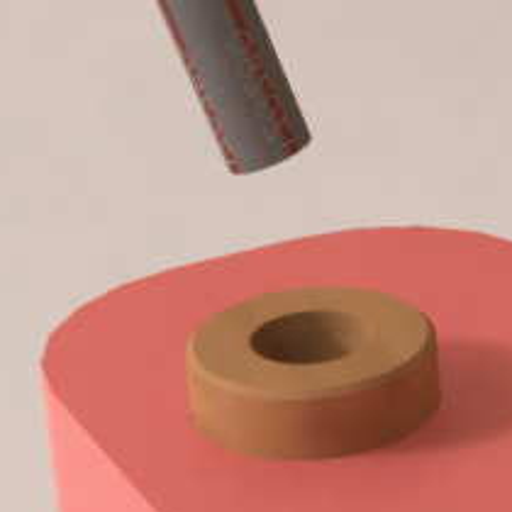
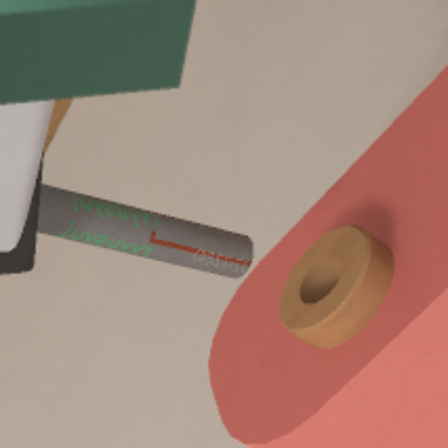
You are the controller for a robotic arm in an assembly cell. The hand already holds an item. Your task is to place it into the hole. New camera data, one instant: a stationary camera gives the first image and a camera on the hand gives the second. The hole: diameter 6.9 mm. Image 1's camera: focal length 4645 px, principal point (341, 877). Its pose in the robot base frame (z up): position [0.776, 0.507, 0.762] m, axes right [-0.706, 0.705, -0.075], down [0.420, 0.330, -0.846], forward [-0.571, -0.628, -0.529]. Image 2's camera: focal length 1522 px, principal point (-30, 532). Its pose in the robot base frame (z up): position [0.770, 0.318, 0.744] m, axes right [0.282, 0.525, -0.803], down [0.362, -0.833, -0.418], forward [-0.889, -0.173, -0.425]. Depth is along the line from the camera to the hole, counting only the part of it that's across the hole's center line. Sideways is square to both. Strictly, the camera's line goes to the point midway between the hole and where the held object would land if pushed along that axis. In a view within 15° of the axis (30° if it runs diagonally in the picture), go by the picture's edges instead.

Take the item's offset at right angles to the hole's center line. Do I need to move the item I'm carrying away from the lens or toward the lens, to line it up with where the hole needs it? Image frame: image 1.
I need to move it toward the lens.
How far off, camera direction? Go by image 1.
3 mm too far from the camera.
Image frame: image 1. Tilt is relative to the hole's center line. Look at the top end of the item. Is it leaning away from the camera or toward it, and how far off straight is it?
Away from the camera, 7 degrees
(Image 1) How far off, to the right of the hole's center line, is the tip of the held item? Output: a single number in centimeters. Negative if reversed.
-0.1
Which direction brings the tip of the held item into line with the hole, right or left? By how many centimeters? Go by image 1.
Right, 0.1 cm
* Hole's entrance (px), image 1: (310, 337)
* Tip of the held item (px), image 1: (270, 153)
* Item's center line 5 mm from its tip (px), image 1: (235, 72)
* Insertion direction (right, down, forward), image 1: [0.08, 0.85, 0.53]
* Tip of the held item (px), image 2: (239, 256)
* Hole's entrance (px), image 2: (321, 277)
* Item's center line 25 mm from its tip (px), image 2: (52, 211)
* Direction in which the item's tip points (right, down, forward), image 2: [0.87, 0.10, 0.48]
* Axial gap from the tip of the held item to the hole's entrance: 1.0 cm
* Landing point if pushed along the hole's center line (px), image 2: (301, 299)
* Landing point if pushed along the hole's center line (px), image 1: (285, 316)
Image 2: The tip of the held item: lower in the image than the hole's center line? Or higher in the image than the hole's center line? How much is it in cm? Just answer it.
Lower, 0.3 cm
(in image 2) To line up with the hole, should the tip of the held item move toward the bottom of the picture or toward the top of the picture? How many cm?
Up, 0.3 cm
